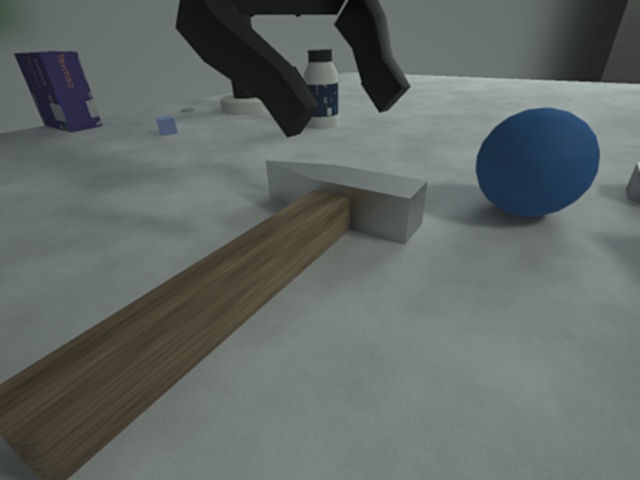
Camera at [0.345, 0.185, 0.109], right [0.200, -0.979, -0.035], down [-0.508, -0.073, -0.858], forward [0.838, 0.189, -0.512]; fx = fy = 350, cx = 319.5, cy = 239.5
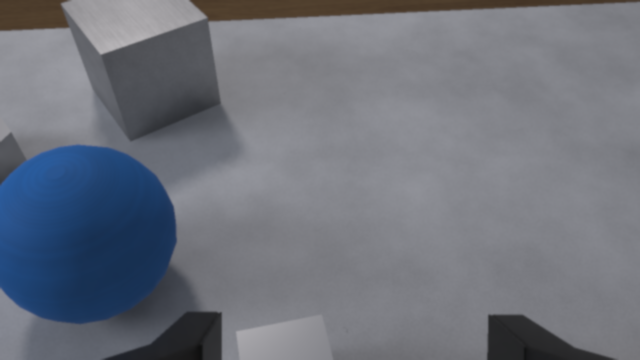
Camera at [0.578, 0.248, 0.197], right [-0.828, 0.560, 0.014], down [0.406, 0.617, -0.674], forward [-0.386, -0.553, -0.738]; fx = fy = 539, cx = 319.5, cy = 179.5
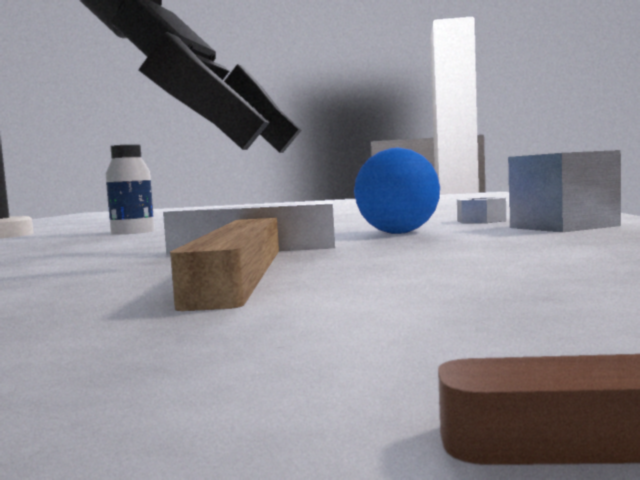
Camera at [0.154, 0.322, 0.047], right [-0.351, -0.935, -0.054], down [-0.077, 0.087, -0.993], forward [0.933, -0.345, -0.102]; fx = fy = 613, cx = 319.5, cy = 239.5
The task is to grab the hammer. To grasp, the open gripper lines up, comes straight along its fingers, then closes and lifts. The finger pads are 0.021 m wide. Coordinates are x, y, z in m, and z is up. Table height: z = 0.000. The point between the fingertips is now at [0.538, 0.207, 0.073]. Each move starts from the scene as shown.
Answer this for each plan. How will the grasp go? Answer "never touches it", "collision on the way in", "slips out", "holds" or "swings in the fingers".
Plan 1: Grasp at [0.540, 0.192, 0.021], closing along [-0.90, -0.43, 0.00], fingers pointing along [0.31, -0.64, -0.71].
collision on the way in
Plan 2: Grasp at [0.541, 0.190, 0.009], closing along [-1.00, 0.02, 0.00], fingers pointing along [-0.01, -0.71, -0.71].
collision on the way in
